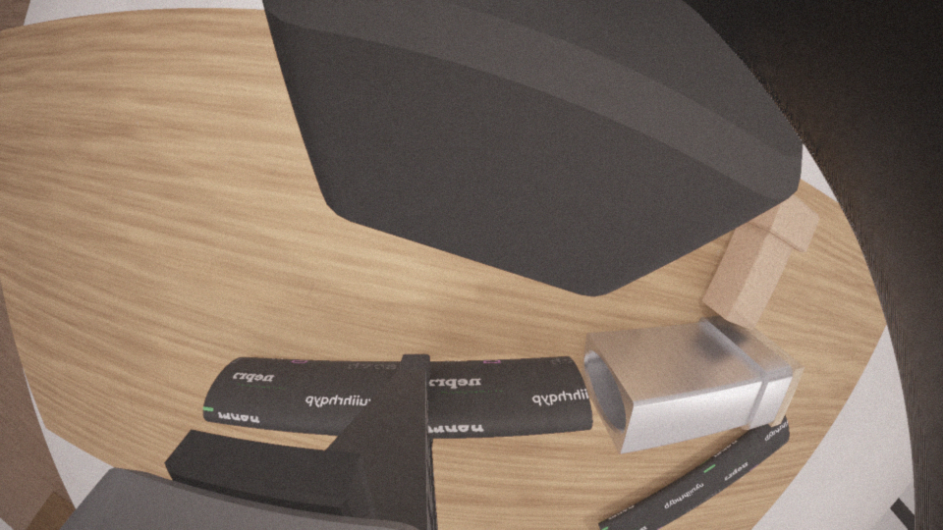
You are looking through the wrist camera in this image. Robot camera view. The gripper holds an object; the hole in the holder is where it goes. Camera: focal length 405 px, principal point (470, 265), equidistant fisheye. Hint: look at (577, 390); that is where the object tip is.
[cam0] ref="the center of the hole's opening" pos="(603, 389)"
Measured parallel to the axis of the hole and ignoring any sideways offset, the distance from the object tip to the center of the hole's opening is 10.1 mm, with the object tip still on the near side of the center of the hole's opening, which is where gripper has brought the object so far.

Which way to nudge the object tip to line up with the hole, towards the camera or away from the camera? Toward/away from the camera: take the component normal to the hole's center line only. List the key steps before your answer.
Tip at (577, 390), hole at (603, 389)
Gap along the axis ≈ 10.1 mm
Pushed straight in, it lands at (606, 386)
Its miss has a component of 3.2 px towards the camera
Scale that way ≈ 1.09 px/mm
Offset = 3.2 / 1.09 = 2.9 mm
Answer: away

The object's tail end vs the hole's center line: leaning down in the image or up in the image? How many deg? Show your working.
Tip at (577, 390)
50 mm back along its center line: (421, 396)
If it were straight, that would be at (421, 399)
The difference has a component of 3.1 px up in the image
At about 3.13 px/mm, that's 3.1 / 3.13 = 1.0 mm
Its tail end leans asin(1.0 / 50) = 1° that way, so its tip points down in the image
Answer: 1° up

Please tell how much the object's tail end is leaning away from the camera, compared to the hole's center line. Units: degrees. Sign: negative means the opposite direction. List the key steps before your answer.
If it were straight, the object would be seen about 72° from end-on
It's seen about 75° from end-on
Its tail end leans 75 - 72 = 3° away from the camera, so its tip points towards the camera
Answer: 3
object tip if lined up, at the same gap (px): (574, 392)
